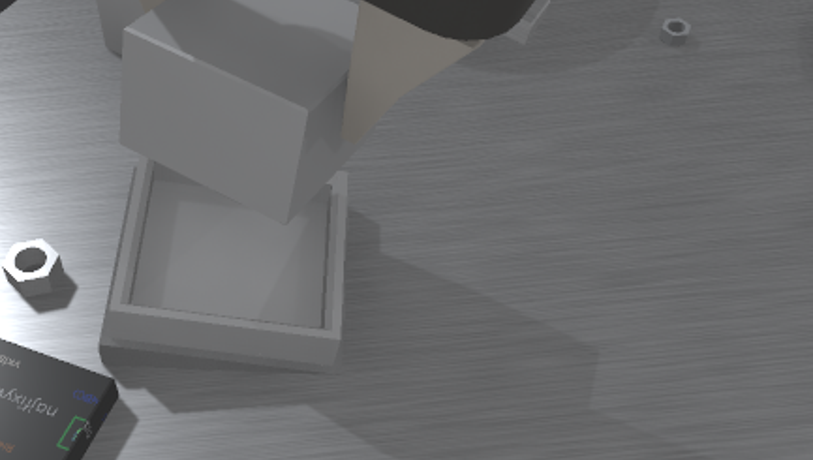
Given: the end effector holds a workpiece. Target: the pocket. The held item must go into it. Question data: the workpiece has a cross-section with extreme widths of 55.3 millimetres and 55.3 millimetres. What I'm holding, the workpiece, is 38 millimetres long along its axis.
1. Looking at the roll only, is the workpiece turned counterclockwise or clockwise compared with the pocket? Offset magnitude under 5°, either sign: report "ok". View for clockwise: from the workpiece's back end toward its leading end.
Clockwise
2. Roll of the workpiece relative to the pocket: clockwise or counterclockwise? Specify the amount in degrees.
27.0° clockwise
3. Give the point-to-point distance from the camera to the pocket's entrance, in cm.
32.4 cm
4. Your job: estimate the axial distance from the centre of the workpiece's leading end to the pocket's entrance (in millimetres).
27
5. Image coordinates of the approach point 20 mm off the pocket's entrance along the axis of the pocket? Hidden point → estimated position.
(242, 192)
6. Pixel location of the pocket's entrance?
(236, 236)
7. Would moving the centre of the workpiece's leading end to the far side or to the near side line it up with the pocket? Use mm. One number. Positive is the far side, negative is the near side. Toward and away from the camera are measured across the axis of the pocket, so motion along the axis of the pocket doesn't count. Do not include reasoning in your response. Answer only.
-15
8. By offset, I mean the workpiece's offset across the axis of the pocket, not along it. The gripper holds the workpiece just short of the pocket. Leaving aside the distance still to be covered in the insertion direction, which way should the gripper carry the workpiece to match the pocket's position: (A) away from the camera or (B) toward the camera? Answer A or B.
B
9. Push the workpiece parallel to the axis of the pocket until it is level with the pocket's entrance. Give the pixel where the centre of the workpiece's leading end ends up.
(242, 201)
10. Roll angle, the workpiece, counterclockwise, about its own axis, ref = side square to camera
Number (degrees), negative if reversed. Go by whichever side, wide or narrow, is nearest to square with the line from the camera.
-25.7
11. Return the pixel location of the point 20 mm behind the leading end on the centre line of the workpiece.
(259, 81)
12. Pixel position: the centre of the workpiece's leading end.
(250, 139)
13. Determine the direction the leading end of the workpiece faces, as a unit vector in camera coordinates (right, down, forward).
[-0.14, 0.65, 0.75]
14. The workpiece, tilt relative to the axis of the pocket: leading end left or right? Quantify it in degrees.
0.6° left
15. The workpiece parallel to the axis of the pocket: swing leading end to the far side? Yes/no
Yes
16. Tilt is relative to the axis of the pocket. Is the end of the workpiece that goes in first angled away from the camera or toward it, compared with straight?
toward
